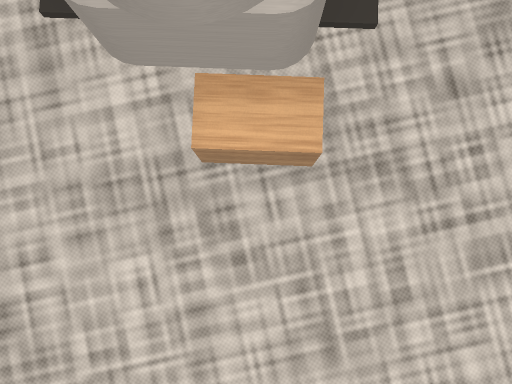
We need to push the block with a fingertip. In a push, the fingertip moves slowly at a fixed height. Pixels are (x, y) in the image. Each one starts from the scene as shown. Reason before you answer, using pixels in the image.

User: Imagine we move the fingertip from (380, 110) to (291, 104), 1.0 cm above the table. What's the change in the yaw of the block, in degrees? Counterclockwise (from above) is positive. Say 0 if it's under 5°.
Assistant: Center of mass: (258, 123)
Looking along the push, its line passes 1.4 cm right of the center of mass.
Pushing on the right turns it counterclockwise.
Answer: 21

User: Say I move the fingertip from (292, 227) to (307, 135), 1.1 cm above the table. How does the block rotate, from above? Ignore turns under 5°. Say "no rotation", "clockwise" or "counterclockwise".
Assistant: Center of mass: (258, 123)
Looking along the push, its line passes 2.5 cm right of the center of mass.
Pushing on the right turns it counterclockwise.
Answer: counterclockwise
